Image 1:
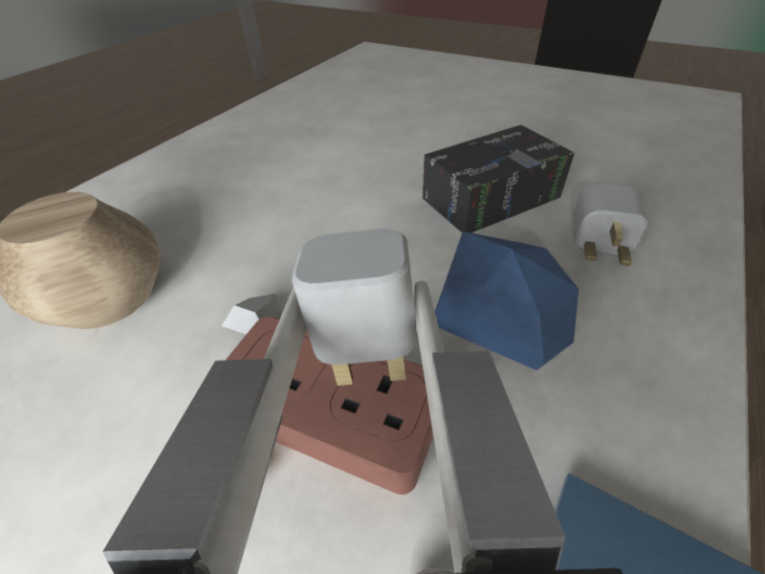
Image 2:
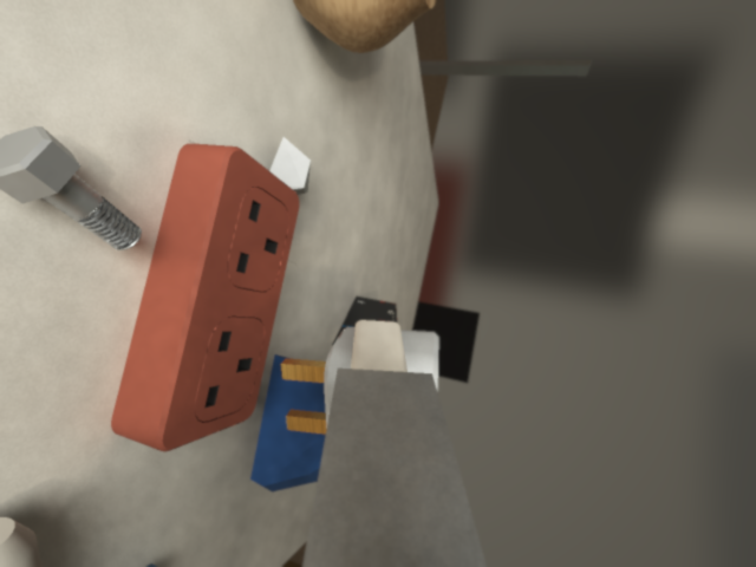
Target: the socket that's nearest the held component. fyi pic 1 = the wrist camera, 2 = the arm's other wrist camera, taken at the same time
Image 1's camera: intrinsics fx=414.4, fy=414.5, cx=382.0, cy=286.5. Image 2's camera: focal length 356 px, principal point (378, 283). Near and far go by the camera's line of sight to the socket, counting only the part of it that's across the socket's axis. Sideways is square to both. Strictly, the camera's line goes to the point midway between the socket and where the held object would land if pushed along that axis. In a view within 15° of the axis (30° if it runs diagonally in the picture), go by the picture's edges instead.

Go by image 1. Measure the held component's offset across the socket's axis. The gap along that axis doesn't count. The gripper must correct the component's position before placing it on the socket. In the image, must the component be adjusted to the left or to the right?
To the right

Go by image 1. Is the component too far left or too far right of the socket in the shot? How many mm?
Left, 2 mm

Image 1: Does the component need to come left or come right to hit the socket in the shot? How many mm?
Right, 2 mm

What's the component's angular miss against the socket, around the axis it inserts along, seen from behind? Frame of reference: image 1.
24 degrees counterclockwise

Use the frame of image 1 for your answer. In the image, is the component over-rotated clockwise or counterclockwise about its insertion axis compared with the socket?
counterclockwise

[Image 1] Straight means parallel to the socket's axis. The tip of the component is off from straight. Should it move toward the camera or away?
away

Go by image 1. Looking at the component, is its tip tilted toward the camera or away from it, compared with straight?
toward

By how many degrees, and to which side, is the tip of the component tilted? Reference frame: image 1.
4° to the right
